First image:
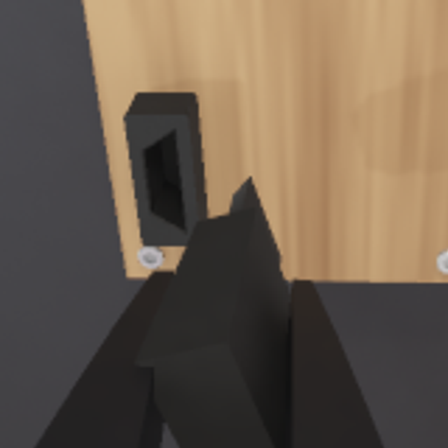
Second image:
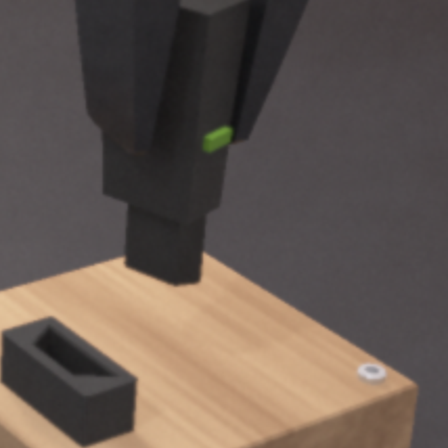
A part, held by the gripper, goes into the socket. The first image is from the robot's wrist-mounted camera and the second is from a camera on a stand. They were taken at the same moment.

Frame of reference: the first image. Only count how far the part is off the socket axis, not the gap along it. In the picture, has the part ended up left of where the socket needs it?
No

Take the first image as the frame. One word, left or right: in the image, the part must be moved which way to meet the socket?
left

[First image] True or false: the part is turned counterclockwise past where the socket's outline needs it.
True

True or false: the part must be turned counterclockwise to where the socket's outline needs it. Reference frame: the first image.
False
